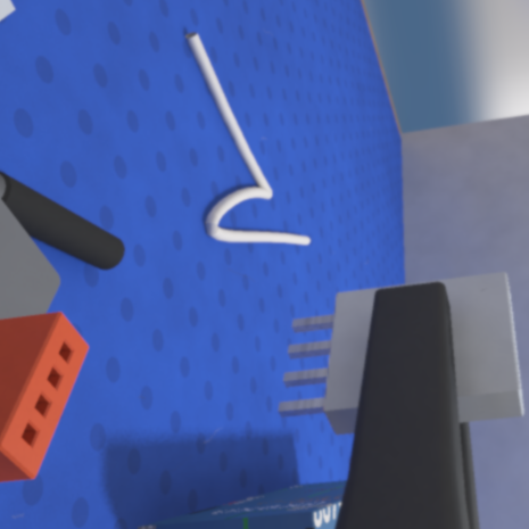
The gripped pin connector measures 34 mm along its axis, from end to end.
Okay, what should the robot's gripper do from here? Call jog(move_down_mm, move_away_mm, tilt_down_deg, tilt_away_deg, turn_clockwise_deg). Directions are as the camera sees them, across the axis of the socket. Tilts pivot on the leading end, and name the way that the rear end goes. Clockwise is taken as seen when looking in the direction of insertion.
jog(-0.3, 0.2, 0, 0, 0)
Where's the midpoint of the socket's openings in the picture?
x=49, y=390
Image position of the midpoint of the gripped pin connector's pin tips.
x=287, y=365
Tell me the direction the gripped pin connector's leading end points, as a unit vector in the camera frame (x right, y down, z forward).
[-0.98, 0.13, 0.13]
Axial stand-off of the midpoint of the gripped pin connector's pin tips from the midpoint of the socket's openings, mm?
38.4 mm
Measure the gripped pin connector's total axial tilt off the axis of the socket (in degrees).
0°
